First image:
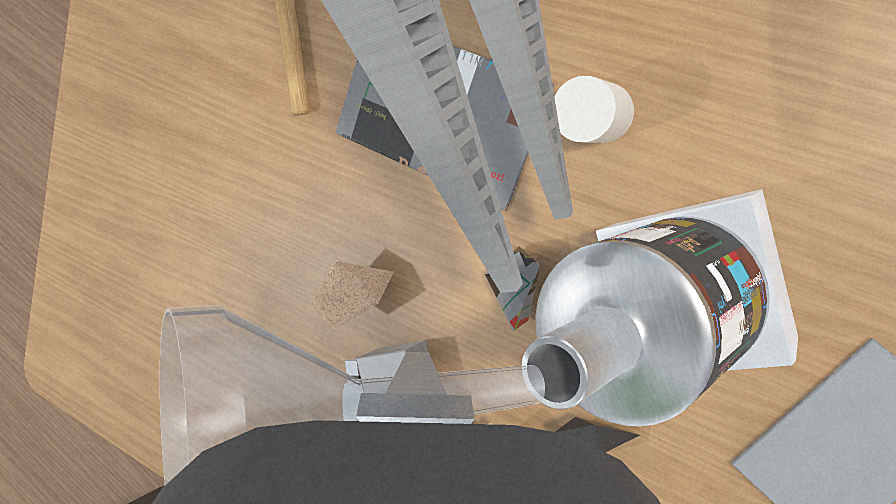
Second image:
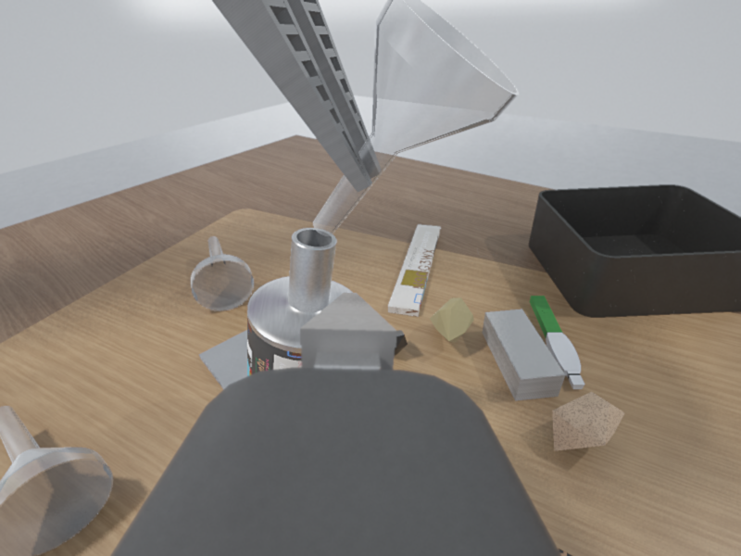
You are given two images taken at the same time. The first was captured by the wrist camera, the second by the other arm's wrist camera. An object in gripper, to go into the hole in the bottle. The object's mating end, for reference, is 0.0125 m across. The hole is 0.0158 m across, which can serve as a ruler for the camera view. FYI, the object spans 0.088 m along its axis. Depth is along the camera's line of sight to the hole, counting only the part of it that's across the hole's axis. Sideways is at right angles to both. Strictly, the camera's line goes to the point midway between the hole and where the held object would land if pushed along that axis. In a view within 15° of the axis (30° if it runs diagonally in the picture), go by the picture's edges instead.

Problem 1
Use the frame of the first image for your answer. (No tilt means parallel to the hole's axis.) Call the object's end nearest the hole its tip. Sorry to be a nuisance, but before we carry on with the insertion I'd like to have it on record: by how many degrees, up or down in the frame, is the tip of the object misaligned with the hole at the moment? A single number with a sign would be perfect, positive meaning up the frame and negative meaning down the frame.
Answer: -19°
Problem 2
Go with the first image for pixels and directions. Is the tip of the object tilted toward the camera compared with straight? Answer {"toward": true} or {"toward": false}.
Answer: {"toward": true}
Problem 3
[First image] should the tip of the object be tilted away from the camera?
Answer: yes
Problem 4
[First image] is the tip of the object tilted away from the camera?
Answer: no
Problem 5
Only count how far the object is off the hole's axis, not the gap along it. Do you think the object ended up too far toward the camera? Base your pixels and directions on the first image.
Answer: No
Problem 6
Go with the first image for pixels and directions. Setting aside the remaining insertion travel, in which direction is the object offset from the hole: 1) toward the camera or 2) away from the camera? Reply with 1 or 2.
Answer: 2
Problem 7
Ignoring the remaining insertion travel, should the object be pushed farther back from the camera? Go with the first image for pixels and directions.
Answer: No.
